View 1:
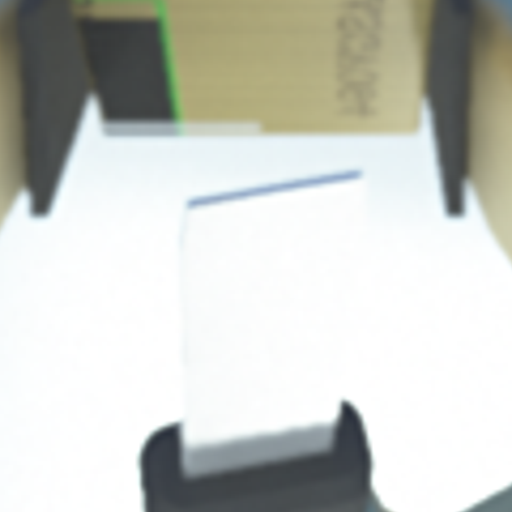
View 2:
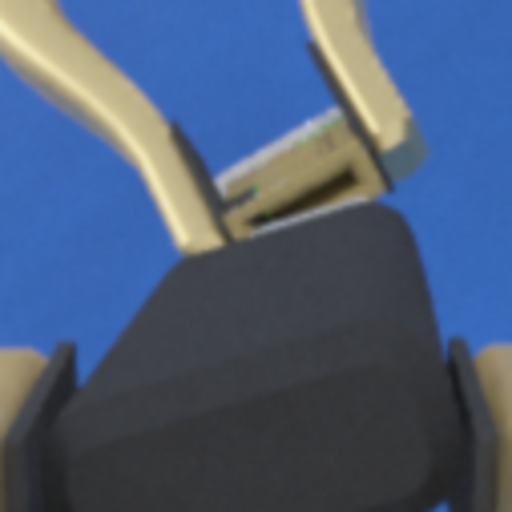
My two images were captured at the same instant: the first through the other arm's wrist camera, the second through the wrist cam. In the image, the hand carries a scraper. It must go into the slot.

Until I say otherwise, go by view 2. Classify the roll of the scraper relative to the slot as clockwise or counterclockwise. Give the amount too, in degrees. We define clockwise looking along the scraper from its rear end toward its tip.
Clockwise, 12°

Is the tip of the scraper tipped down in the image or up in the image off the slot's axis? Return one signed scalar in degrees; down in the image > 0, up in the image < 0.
1

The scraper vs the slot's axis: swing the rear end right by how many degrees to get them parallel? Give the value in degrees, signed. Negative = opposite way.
4

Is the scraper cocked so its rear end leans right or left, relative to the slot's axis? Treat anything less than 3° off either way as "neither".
Left

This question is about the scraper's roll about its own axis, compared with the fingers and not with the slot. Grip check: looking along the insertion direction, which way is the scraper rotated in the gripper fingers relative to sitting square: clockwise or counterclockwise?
Counterclockwise

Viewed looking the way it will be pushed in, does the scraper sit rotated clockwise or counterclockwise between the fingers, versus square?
counterclockwise
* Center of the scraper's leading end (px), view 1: [275, 189]
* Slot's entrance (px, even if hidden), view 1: [262, 84]
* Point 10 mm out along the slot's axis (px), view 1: [266, 152]
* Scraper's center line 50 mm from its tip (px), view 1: [258, 434]
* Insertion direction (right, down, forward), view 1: [0.00, -0.48, -0.88]
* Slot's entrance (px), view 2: [305, 205]
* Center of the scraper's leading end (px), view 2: [312, 215]
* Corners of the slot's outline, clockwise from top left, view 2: [250, 225], [351, 167], [361, 184], [260, 242]
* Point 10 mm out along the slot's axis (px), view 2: [308, 215]
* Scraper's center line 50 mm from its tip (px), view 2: [296, 279]
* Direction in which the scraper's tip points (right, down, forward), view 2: [0.02, -0.25, 0.97]
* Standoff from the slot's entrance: 14.9 mm
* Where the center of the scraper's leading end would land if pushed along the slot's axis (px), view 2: [307, 199]
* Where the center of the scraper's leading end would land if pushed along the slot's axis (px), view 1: [270, 92]
